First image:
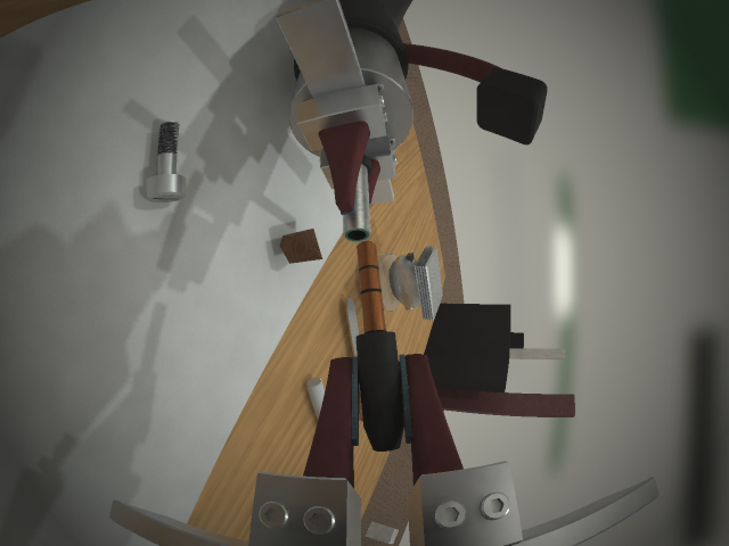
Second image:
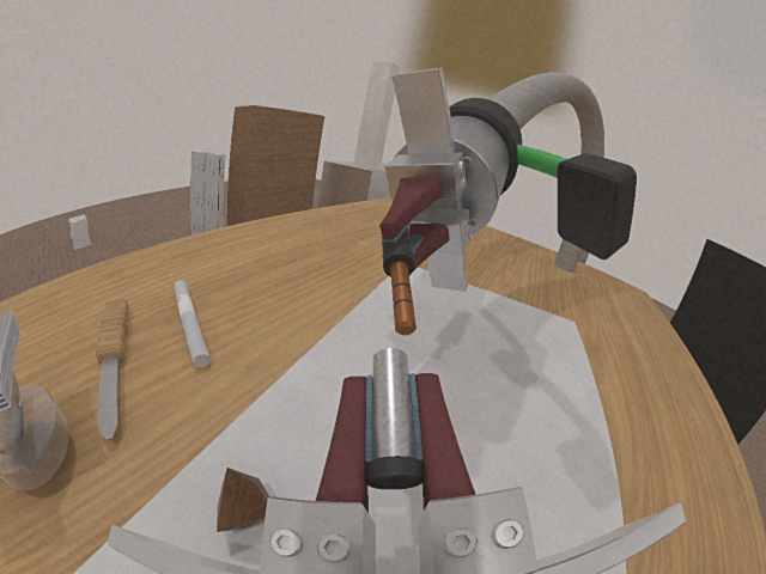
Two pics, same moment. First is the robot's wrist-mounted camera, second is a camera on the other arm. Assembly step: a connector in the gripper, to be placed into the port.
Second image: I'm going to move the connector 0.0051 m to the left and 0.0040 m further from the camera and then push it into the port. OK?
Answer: Not yet. Swing the connector's tail end 3° further from the camera, pivoting on its leading end. Then make that move, and push it straight in.
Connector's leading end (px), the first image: (366, 244)
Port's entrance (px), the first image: (356, 235)
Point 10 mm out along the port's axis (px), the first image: (357, 260)
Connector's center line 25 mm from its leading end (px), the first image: (373, 319)
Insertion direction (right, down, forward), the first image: [-0.03, -0.92, 0.39]
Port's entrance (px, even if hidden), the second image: (390, 359)
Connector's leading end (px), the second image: (406, 330)
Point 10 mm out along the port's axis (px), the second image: (389, 333)
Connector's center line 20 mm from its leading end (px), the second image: (401, 285)
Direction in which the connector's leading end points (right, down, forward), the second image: [0.03, 0.67, -0.74]
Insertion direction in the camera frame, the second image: [0.02, 0.63, -0.78]
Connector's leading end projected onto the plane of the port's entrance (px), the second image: (407, 349)
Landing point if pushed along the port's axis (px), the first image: (365, 226)
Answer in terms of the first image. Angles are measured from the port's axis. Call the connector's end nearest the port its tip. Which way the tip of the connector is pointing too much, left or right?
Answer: It points too much to the left.
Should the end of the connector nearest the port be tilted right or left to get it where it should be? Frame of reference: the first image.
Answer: right
